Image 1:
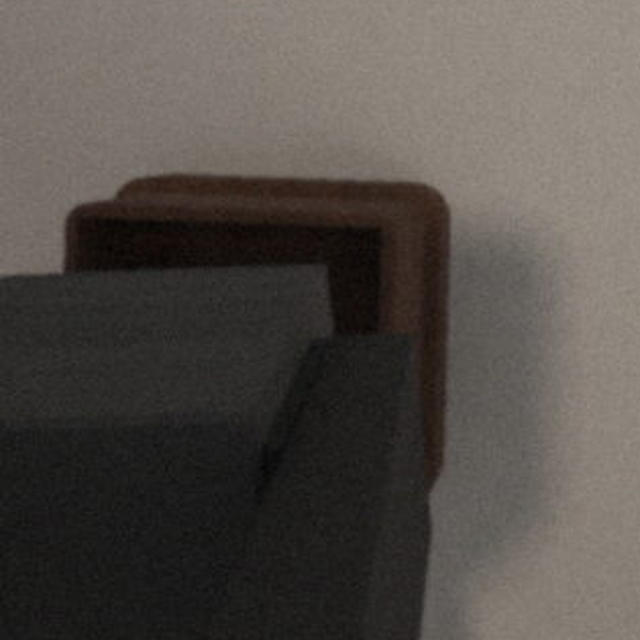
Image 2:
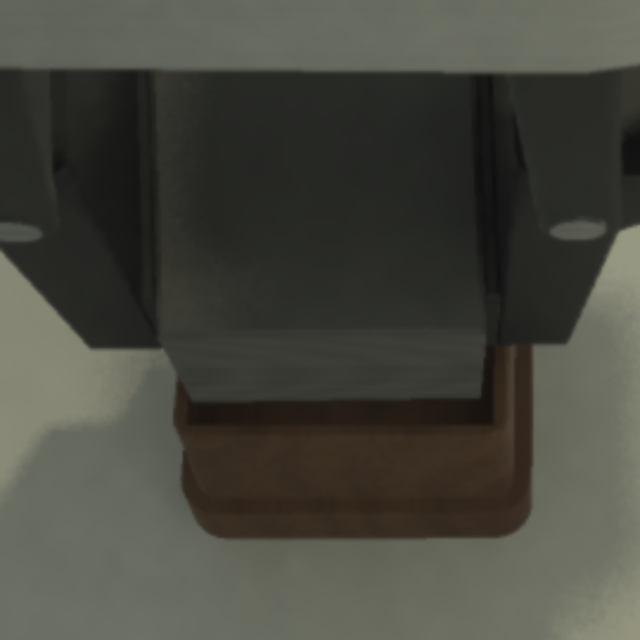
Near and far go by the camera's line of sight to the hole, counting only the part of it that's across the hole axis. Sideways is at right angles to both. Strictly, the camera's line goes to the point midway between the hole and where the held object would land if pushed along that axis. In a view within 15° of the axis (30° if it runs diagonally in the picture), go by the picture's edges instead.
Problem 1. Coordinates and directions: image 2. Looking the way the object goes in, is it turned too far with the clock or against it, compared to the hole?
Against it
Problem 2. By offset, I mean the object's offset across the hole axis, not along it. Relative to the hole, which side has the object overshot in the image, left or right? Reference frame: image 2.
Left
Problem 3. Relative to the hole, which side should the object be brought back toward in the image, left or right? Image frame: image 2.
Right
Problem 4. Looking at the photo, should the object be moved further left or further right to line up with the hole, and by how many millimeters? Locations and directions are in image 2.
Further right, 0.6 mm
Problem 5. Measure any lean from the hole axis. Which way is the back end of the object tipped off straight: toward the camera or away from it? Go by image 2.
The back end is tipped toward the camera.
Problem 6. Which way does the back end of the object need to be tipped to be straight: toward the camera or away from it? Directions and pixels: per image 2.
The back end needs to be tipped away from the camera.
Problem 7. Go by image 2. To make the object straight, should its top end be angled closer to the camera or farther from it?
It should be angled farther from the camera.
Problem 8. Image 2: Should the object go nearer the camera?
No
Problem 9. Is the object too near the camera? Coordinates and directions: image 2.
Yes
